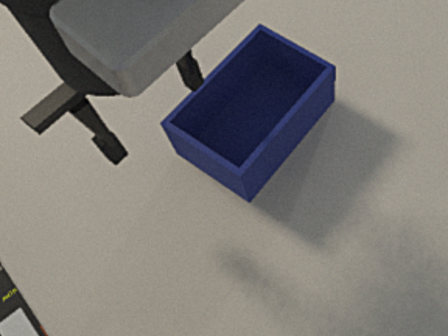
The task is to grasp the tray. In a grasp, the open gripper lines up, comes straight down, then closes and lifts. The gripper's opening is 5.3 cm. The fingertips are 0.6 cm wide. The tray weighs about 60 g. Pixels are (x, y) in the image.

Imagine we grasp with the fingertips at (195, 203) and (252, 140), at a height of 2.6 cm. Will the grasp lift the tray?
Yes
